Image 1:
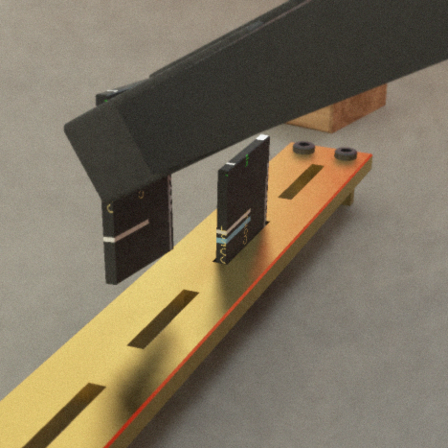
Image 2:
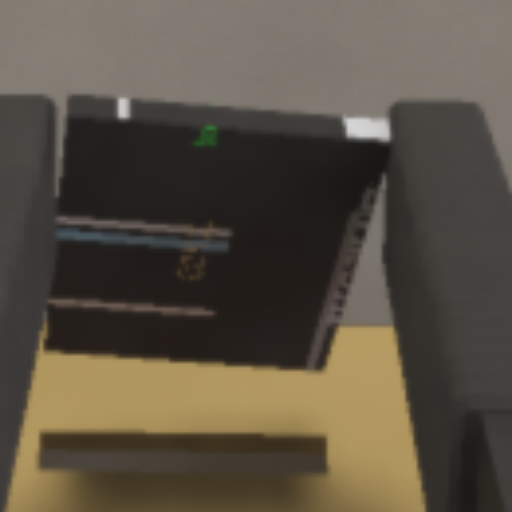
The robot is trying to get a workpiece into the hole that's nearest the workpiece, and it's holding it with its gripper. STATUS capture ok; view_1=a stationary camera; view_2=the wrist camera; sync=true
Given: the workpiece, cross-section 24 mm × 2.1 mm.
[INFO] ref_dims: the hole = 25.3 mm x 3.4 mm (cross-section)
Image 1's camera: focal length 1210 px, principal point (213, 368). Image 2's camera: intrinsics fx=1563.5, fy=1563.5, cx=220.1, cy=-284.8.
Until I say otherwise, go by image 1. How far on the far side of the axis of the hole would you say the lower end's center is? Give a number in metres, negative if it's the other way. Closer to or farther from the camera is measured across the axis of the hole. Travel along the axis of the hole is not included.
0.0020
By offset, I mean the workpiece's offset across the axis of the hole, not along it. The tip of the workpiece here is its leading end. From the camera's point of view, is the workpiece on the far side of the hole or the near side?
The far side
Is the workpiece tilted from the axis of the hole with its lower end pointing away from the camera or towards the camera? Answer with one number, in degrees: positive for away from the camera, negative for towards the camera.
-8
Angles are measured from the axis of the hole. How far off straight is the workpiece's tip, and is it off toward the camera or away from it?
8°, toward the camera
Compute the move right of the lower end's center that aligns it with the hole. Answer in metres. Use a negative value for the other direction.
0.0041
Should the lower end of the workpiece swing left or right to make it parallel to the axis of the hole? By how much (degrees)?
2° left
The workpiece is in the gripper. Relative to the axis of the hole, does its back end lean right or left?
left
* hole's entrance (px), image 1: (164, 317)
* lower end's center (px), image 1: (141, 266)
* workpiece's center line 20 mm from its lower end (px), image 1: (136, 154)
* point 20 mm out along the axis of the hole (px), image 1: (164, 214)
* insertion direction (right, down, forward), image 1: [-0.02, 0.88, 0.48]
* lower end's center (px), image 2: (184, 352)
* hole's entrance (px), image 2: (182, 452)
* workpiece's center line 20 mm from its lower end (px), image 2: (212, 213)
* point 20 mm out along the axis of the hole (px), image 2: (180, 347)
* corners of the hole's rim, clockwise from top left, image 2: (40, 430), (326, 435), (328, 474), (36, 469)
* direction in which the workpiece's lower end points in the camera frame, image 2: [-0.12, 0.78, 0.61]
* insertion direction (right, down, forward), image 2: [-0.01, 0.73, 0.68]
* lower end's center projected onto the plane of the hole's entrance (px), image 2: (185, 399)
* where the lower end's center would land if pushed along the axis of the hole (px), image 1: (141, 313)
